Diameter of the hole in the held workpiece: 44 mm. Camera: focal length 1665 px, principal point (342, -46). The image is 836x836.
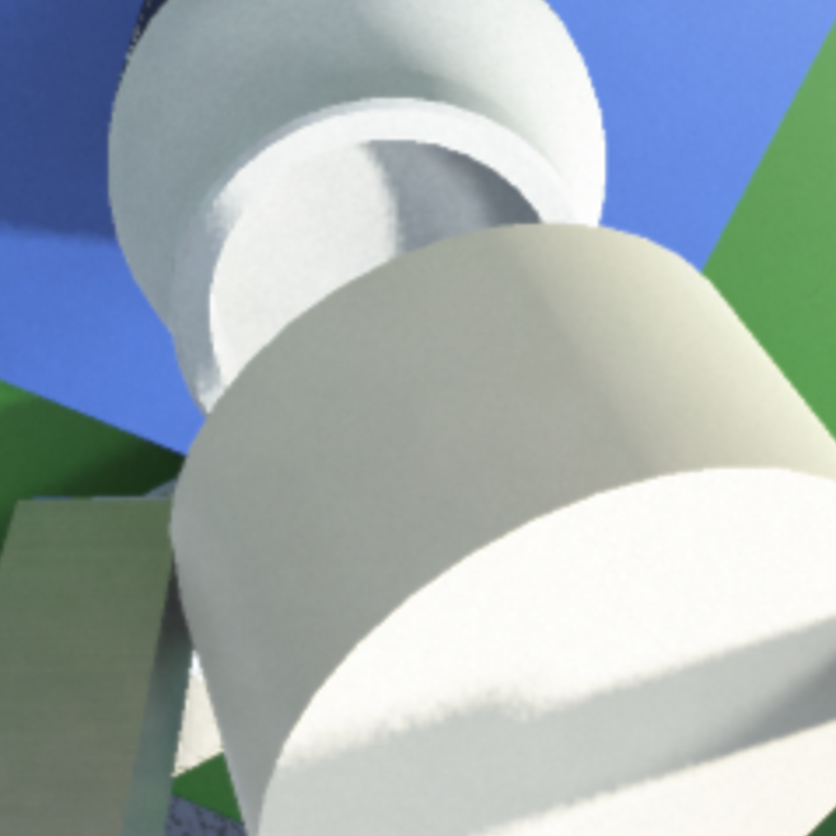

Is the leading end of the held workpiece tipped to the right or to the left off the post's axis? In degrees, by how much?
Left, 10 degrees

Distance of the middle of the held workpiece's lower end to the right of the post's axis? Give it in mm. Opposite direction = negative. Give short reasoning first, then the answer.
Leading end at (469, 472), post at (388, 311)
Gap along the axis ≈ 34.1 mm
Pushed straight on, it lands at (422, 300)
Its miss has a component of 35.0 px to the right
Scale that way ≈ 10.22 px/mm
Offset = 35.0 / 10.22 = 3.4 mm
Answer: +3.4

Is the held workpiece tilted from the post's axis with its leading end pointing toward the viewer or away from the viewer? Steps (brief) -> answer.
Leading end at (469, 472)
20 mm back along its center line: (577, 683)
If it were straight, that would be at (509, 621)
The difference has a component of 90.3 px away from the viewer
At about 13.38 px/mm, that's 90.3 / 13.38 = 6.7 mm
Its rear end leans asin(6.7 / 20) = 20° that way, so its leading end points toward the viewer
Answer: Toward

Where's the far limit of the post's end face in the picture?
(434, 497)

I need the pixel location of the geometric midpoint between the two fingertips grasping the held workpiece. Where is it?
(528, 523)

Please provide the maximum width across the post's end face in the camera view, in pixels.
418 px

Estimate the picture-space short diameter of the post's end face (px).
390 px

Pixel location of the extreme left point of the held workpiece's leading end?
(179, 589)

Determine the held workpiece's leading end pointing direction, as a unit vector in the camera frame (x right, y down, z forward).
[-0.30, -0.45, 0.84]

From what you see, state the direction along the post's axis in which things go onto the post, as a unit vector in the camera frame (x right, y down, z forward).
[-0.06, -0.19, 0.98]

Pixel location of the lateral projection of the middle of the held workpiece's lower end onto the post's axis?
(426, 485)

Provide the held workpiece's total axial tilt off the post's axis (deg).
22 degrees
